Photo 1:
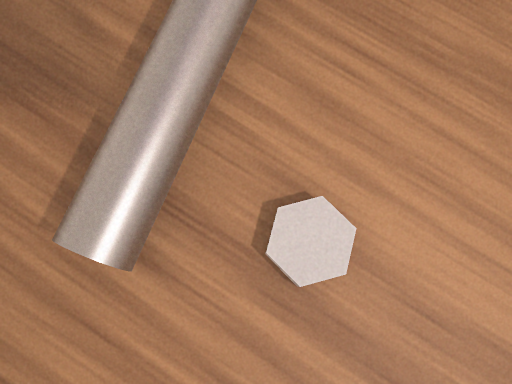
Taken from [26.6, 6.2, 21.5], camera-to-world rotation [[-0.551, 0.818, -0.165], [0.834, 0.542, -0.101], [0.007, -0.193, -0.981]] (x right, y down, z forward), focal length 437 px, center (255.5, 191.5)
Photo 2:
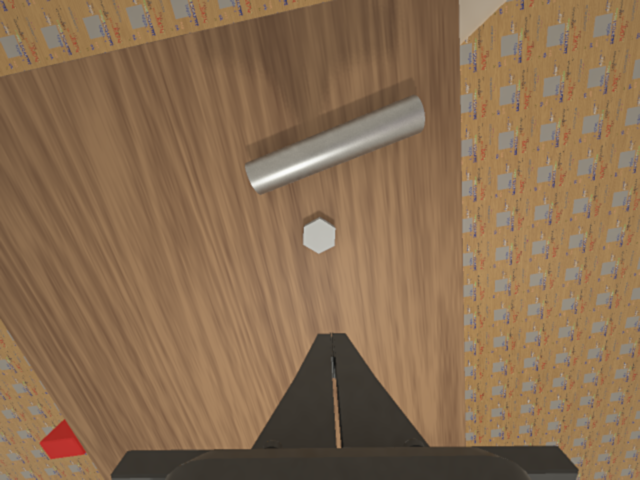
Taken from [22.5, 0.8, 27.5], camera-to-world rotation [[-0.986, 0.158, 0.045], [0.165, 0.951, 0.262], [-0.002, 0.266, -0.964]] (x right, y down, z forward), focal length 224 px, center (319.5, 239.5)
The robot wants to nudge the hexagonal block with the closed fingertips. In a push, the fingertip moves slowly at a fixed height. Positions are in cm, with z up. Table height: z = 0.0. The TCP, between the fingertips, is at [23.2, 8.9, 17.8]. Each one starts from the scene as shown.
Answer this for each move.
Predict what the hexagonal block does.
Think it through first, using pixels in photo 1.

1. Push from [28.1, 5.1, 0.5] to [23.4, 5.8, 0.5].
Center of mass: [309, 241]
Path: [217, 292] to [283, 217]
Looking along the push, its line passes 1.7 cm left of the center of mass.
Pushing on the left turns it clockwise.
Answer: It slides, and turns clockwise by about 45° (seen from above).

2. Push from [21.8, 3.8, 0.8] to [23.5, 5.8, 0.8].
Center of mass: [309, 241]
Path: [267, 166] to [282, 218]
Looking along the push, its line passes 1.0 cm right of the center of mass.
Pushing on the right turns it counterclockwise.
Answer: It slides, and turns counterclockwise by about 15° (seen from above).
